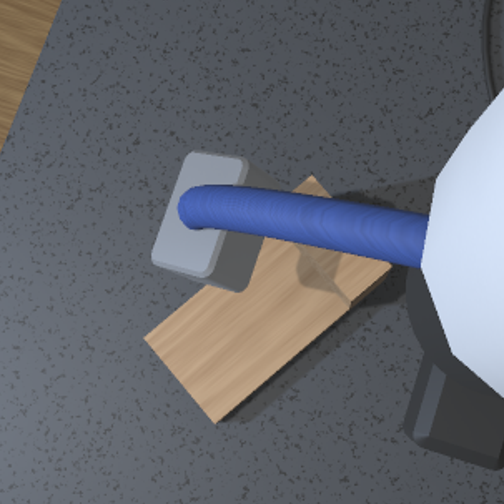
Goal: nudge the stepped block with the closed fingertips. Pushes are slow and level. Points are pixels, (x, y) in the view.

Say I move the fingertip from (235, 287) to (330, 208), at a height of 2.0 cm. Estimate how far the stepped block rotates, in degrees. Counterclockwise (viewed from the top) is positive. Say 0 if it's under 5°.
-21
